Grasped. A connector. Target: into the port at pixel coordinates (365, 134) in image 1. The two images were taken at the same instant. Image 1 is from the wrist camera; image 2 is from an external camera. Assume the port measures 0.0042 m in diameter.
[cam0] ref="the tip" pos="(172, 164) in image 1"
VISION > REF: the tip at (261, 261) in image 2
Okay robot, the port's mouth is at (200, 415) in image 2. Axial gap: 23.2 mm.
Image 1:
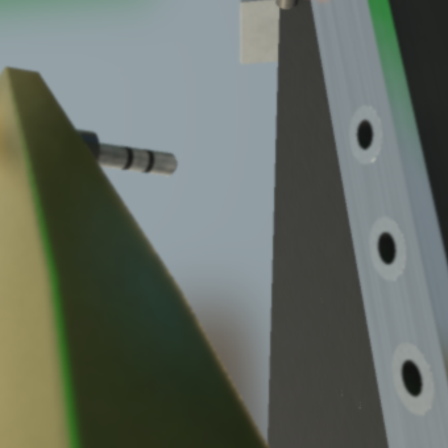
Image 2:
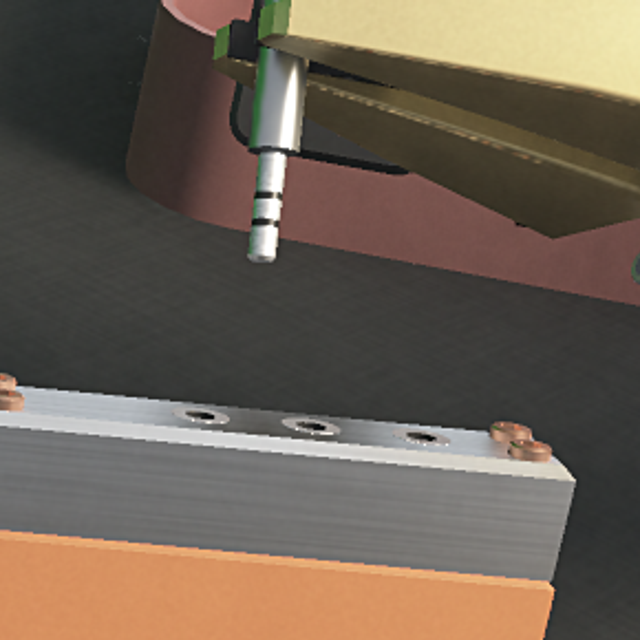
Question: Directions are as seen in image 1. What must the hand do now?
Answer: Swing the connector's tail end 6° toward the bottom of the picture and 20° away from the viewer, pivoting on its tip. Shift the connector 5.1 mm toward the top of the picture and 8.8 mm toward the viewer. Then slide it straight in.
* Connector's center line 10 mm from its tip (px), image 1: (113, 156)
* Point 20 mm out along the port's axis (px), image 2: (226, 268)
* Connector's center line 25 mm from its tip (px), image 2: (282, 65)
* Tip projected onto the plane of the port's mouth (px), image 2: (228, 436)
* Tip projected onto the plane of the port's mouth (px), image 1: (333, 169)
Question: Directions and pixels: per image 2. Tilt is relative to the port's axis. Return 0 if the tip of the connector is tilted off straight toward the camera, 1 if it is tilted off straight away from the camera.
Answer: 0
